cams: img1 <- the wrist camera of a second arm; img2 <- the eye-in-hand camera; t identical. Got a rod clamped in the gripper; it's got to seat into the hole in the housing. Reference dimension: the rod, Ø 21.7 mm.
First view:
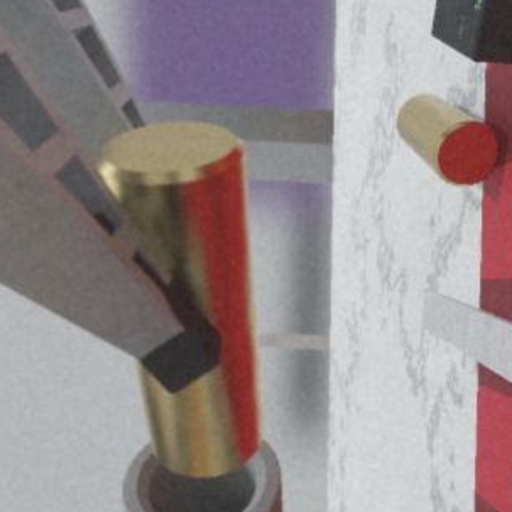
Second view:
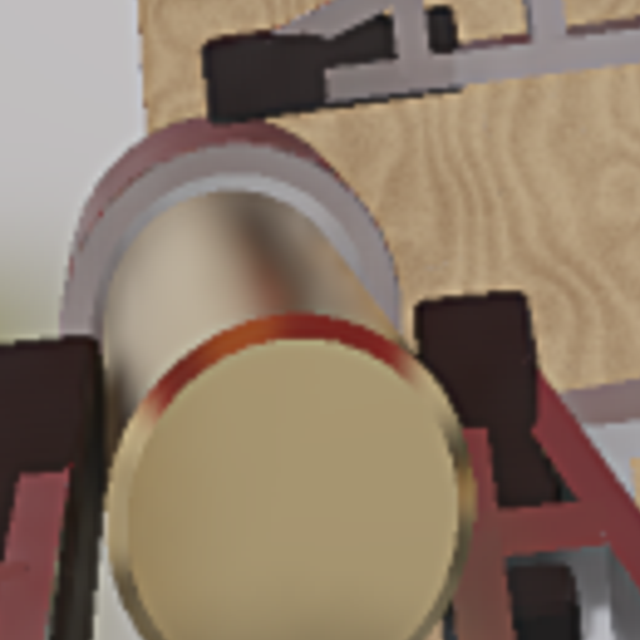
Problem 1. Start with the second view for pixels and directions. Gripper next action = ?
Move the rod 0.9 mm right and 2.1 mm down in the image. Then slide it straight in.

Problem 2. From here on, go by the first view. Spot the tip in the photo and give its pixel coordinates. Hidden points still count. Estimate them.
(208, 436)

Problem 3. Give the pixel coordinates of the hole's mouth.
(201, 477)

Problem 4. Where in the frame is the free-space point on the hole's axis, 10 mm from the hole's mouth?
(196, 441)

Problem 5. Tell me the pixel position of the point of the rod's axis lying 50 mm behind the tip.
(177, 203)

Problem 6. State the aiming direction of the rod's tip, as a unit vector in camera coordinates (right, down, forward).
[0.05, 0.85, 0.53]

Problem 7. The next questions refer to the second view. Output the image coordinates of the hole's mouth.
(232, 319)

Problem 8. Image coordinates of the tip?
(228, 316)

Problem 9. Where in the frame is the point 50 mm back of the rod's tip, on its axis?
(279, 470)

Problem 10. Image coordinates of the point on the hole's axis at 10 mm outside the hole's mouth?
(238, 341)

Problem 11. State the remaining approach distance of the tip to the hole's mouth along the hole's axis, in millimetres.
10.3 mm

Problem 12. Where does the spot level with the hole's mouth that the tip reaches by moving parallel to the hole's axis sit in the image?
(223, 295)

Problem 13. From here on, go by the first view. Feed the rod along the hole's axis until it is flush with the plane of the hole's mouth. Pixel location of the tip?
(212, 473)

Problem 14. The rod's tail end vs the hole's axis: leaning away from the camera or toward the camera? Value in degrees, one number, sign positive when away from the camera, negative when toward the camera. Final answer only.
-0.8
